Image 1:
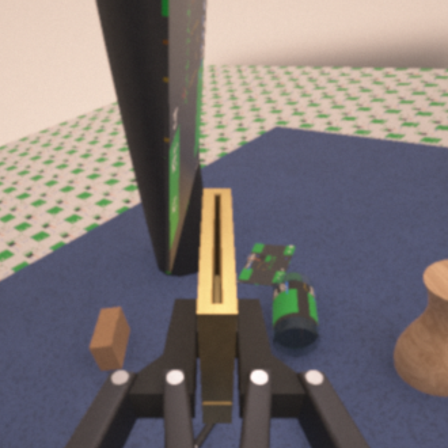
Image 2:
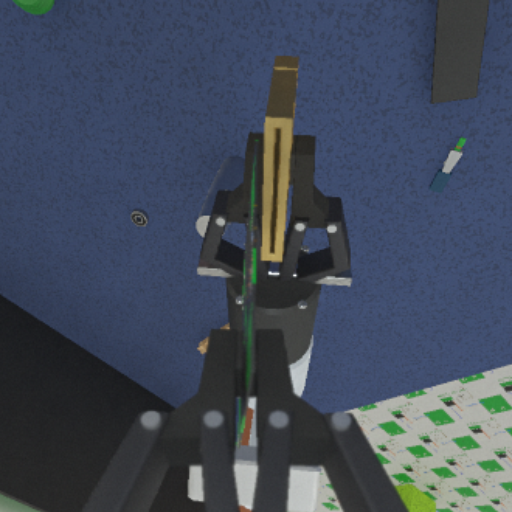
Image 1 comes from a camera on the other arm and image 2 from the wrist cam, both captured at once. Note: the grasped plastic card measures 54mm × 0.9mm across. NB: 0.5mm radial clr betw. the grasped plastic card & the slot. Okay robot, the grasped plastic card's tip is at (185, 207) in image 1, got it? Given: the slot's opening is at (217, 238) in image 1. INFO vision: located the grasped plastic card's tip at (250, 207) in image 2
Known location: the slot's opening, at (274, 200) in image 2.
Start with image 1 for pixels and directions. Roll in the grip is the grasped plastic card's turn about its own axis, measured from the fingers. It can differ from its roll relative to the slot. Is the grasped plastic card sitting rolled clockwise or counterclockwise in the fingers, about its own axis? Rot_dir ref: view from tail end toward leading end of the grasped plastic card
Clockwise
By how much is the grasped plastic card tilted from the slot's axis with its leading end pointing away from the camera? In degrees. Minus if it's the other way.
5
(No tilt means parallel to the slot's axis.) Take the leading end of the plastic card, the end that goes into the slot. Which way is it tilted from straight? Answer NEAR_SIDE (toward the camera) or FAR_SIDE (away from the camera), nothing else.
FAR_SIDE
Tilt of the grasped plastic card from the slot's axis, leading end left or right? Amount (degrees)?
5 deg left
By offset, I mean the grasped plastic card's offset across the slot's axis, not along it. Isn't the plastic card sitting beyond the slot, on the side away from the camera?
Yes
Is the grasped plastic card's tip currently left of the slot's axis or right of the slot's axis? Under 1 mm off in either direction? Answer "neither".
Left
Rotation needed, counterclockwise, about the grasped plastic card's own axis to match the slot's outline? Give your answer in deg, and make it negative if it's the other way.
5
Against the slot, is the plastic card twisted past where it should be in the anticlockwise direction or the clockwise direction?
clockwise
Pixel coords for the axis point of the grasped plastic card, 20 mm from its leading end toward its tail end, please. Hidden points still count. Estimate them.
(187, 133)
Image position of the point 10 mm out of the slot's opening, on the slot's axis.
(217, 206)
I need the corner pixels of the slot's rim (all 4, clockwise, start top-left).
(214, 194), (220, 194), (221, 301), (213, 301)
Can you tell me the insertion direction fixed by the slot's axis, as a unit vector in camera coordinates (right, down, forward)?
[0.00, 0.71, 0.71]
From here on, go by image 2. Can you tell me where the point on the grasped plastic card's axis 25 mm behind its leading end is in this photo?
(248, 256)
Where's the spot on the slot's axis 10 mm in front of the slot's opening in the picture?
(272, 216)
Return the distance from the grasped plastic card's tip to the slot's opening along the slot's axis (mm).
8.3
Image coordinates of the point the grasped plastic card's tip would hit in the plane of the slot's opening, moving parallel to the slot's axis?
(252, 193)
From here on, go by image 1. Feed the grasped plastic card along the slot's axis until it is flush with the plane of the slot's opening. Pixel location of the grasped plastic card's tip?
(186, 234)
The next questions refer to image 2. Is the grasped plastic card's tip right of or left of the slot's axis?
Left
